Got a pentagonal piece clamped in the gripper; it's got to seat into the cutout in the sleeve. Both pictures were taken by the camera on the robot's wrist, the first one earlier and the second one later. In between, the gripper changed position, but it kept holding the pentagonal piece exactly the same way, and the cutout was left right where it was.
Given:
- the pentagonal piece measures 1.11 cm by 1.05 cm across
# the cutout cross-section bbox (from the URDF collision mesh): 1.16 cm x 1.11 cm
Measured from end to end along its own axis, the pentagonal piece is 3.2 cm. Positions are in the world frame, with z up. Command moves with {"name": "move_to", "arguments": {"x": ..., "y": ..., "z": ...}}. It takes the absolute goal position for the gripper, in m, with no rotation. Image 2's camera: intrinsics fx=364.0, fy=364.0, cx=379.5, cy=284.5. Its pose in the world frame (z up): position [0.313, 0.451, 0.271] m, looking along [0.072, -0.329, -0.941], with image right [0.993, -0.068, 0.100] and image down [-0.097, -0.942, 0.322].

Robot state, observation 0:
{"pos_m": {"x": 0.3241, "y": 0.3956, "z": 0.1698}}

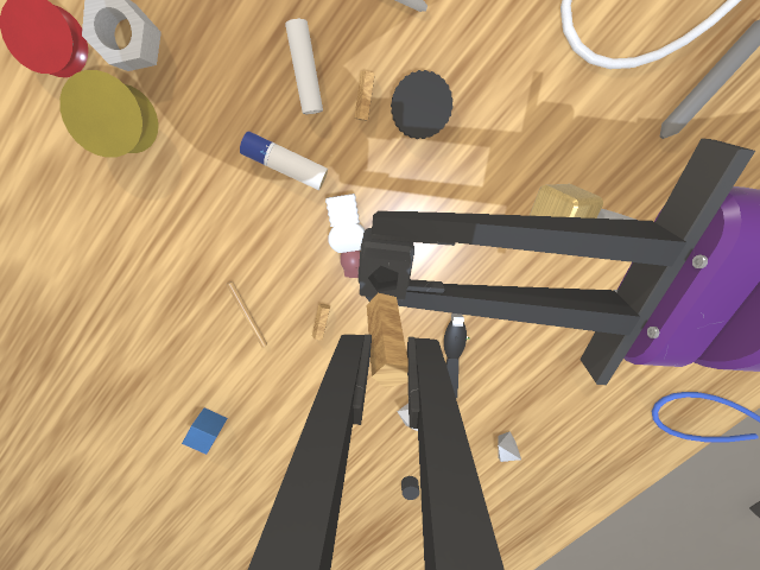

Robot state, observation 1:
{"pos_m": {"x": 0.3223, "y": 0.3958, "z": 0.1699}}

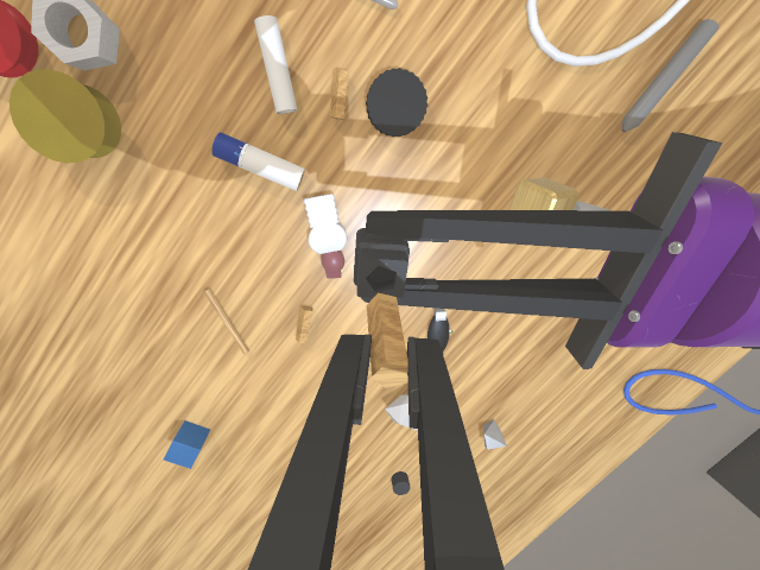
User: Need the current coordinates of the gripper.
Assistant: {"x": 0.3223, "y": 0.3958, "z": 0.1699}
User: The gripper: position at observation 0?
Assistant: {"x": 0.3241, "y": 0.3956, "z": 0.1698}
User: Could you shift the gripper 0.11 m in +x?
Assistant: {"name": "move_to", "arguments": {"x": 0.4323, "y": 0.3958, "z": 0.1699}}
